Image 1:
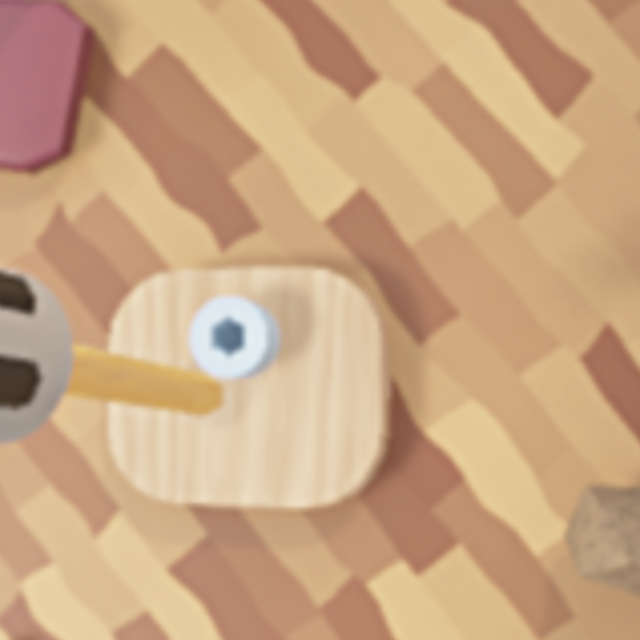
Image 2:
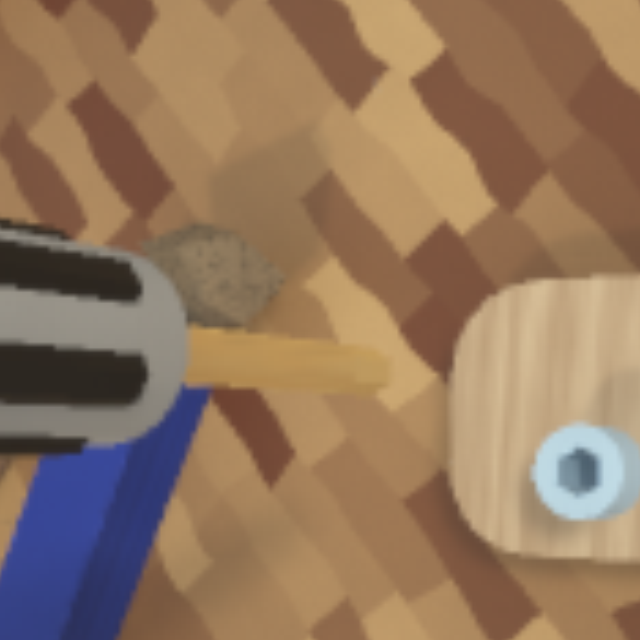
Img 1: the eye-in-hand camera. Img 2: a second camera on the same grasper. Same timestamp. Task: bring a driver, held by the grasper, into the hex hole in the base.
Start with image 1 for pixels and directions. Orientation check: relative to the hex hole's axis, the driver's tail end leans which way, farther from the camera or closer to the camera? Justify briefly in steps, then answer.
Tip at (206, 395)
50 mm back along its center line: (14, 360)
If it were straight, that would be at (47, 373)
The difference has a component of 35.2 px farther from the camera
At about 9.07 px/mm, that's 35.2 / 9.07 = 3.9 mm
Its tail end leans asin(3.9 / 50) = 4° that way, so its tip points closer to the camera
So: Farther

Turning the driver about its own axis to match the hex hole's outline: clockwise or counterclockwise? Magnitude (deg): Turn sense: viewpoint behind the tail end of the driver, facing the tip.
Hard to tell from this view: probably between 13 deg clockwise and 15 deg counterclockwise. A closer look or another angle would help.

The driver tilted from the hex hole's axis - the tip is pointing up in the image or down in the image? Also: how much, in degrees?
Down, 1 deg

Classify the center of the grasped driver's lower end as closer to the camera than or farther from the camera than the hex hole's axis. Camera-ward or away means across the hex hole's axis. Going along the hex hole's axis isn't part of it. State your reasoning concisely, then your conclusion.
Image 1: tip at (206, 395), hex hole at (228, 336)
Image 2: tip at (372, 372), hex hole at (578, 471)
Let g be the gap along the axis, d the offset away from image 1's camera, and s the offset downward in image 1
s ≈ 8.7 mm
In image 1 it looks 0.8 mm out along the axis: 0.31 g + 0.95 d - 0.06 s = 0.8
In image 2 it looks 23.7 mm out along the axis: 0.4 g - 0.9 d - 0.15 s = 23.7
Solving: g = 37.9 mm, d = -11.0 mm
So: Closer

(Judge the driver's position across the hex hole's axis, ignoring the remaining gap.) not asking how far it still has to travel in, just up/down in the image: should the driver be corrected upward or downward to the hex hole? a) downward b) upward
b

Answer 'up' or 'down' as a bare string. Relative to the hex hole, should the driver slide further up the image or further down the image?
up
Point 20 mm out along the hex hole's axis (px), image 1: (185, 325)
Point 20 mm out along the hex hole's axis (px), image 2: (510, 468)
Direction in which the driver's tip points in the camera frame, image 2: [0.55, -0.02, 0.84]
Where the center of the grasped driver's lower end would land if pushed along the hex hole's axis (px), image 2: (514, 390)
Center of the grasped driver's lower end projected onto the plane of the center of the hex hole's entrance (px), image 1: (284, 406)
